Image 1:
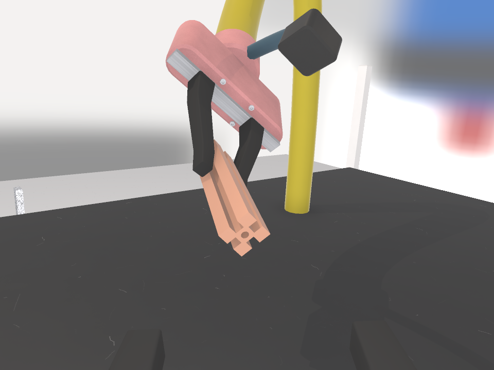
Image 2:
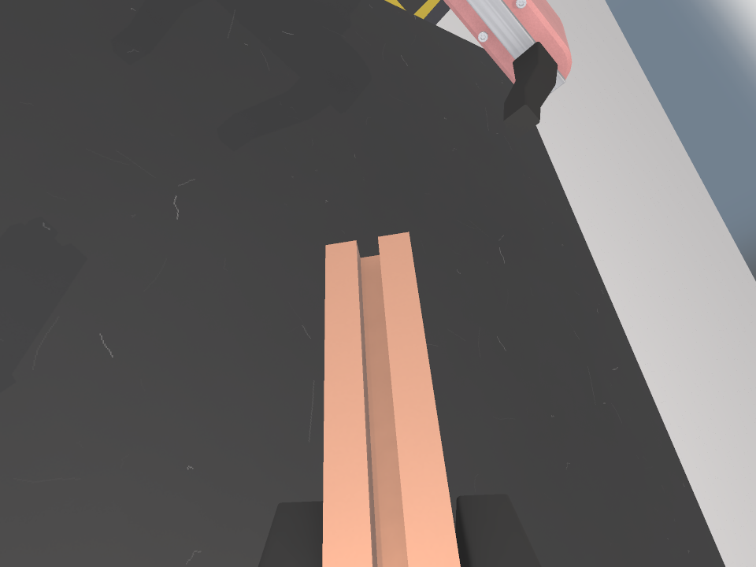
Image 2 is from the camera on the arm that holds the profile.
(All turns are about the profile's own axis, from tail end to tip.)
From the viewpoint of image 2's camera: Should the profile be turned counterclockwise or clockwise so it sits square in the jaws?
clockwise

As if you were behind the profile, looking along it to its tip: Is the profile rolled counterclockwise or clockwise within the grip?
counterclockwise

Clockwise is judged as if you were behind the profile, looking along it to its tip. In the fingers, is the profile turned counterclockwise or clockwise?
counterclockwise
